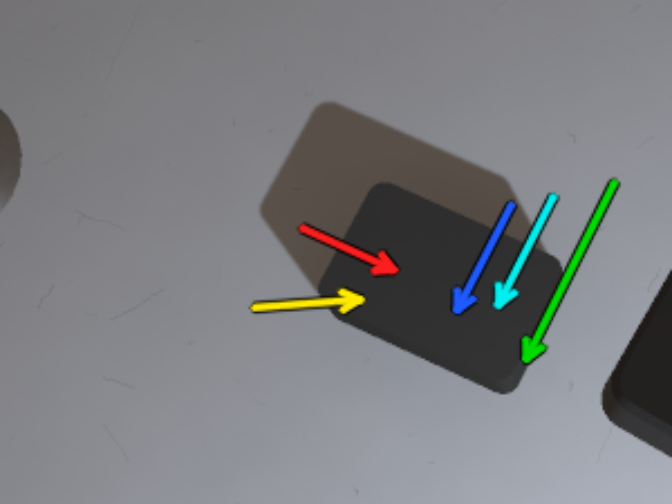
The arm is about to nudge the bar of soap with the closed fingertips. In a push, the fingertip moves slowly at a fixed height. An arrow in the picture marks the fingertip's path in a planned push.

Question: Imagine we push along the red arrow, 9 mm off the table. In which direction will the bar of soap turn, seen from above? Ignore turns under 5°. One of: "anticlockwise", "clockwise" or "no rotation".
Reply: no rotation
